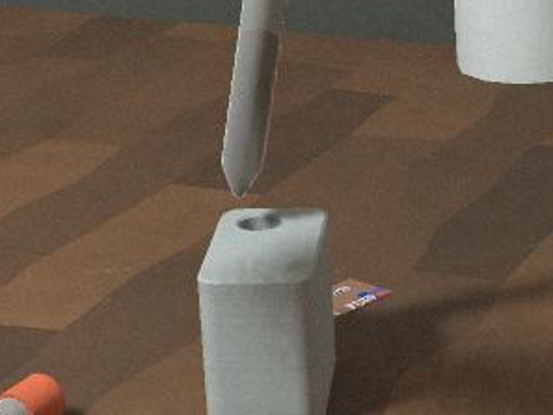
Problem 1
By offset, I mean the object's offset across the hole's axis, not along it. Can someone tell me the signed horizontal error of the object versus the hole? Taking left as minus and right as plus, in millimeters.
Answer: -6.2 mm
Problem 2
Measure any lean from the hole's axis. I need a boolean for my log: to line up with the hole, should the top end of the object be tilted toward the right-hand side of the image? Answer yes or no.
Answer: no
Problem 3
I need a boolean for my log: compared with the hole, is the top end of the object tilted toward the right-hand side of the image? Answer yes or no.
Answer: yes
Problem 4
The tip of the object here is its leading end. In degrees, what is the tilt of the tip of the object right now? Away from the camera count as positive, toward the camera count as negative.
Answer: +16.5°
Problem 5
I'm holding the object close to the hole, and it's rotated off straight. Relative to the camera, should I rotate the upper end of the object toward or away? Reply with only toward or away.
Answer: away
